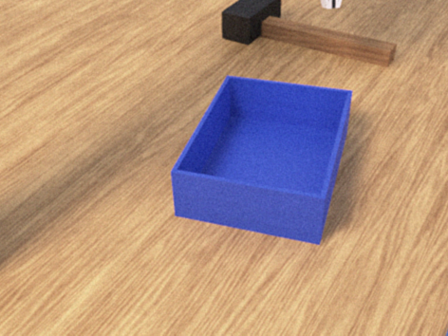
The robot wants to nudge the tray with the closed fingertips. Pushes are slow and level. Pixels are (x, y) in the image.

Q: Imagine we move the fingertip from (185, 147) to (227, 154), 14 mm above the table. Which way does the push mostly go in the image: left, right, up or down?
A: right

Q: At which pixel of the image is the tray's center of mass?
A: (267, 157)

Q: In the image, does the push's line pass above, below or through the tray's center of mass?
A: Through it

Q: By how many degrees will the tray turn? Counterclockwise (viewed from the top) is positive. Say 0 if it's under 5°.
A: 0
